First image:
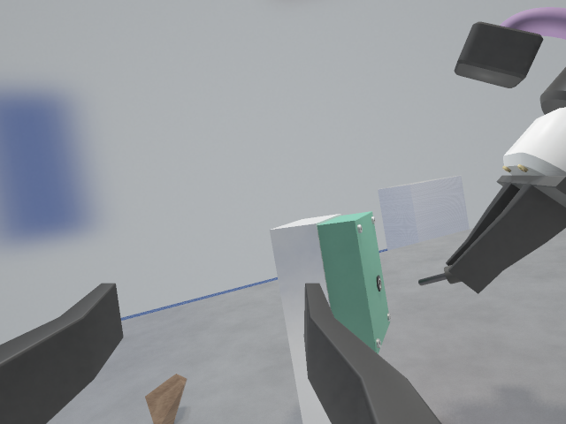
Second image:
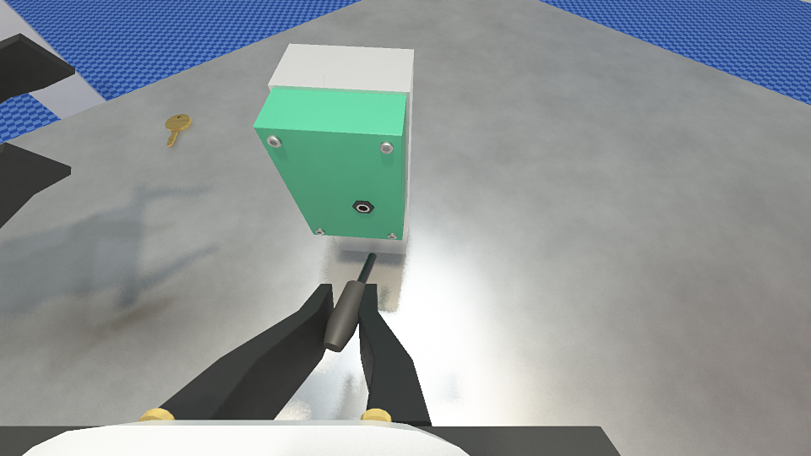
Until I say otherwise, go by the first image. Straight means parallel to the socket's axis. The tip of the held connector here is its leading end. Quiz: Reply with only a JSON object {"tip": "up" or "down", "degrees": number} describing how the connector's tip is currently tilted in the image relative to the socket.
{"tip": "down", "degrees": 11}
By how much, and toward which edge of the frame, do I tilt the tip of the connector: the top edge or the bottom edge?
11° toward the top edge
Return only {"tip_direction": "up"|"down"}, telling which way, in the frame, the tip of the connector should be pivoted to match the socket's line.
{"tip_direction": "up"}
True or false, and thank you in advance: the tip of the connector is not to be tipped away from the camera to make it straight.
True
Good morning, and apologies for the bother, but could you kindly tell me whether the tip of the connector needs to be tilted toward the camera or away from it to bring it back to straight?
Toward
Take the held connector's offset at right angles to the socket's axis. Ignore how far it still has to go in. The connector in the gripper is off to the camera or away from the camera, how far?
Away from the camera, 8 mm.
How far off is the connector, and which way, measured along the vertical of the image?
1 mm toward the bottom
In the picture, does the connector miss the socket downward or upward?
It misses downward in the picture.
